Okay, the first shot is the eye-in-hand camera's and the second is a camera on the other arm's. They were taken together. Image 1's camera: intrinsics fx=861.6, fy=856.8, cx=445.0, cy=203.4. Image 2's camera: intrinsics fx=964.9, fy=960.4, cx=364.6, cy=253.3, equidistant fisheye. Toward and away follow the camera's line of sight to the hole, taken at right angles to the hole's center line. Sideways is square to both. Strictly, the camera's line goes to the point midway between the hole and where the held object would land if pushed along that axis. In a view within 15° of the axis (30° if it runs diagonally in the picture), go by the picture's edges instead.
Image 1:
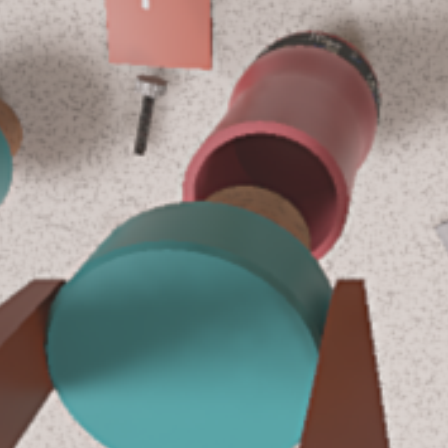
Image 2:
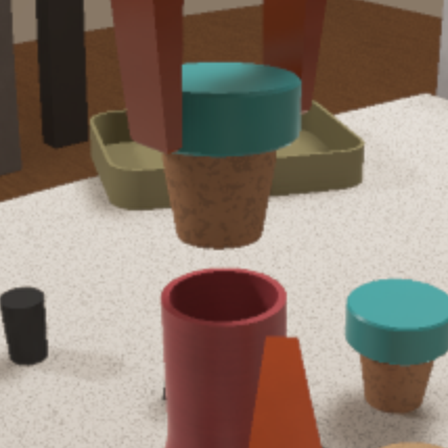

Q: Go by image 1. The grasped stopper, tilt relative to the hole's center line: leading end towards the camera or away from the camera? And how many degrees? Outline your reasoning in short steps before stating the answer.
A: Leading end at (250, 241)
30 mm back along its center line: (211, 318)
If it were straight, that would be at (218, 312)
The difference has a component of 8.0 px away from the camera
At about 5.08 px/mm, that's 8.0 / 5.08 = 1.6 mm
Its back end leans asin(1.6 / 30) = 3° that way, so its leading end points towards the camera
Answer: 3° towards

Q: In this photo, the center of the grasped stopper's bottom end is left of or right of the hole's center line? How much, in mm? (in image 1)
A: 0.6 mm right

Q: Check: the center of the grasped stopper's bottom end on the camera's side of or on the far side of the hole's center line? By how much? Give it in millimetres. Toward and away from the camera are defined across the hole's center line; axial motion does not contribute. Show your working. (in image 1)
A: Image 1: leading end at (250, 241), hole at (265, 201)
Image 2: leading end at (219, 233), hole at (223, 295)
Let g be the gap along the axis, d the offset away from image 1's camera, and s the offset to the right in image 1
s ≈ 0.6 mm
In image 1 it looks 8.9 mm out along the axis: 0.4 g + 0.92 d = 8.9
In image 2 it looks 17.6 mm out along the axis: 0.89 g + 0.44 d - 0.14 s = 17.6
Solving: g = 19.2 mm, d = 1.3 mm
Answer: 1.3 mm to the far side
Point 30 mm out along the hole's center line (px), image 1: (239, 257)
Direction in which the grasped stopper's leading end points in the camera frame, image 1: [0.01, -0.40, 0.92]
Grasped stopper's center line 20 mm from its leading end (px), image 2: (219, 166)
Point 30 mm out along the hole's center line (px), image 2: (222, 200)
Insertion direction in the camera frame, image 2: [-0.05, 0.90, 0.42]
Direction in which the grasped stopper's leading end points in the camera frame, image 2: [-0.05, 0.93, 0.37]
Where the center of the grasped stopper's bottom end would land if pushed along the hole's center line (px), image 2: (220, 293)
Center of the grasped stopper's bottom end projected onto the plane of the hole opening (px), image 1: (265, 207)

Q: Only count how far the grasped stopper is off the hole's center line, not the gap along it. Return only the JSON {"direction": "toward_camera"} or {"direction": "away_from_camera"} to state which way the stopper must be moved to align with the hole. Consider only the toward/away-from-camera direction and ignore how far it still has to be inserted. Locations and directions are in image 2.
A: {"direction": "toward_camera"}

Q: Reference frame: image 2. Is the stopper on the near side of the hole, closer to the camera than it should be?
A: No

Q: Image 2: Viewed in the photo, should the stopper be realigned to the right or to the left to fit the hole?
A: Right

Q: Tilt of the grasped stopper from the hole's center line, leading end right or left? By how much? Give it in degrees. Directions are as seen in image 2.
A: 0°
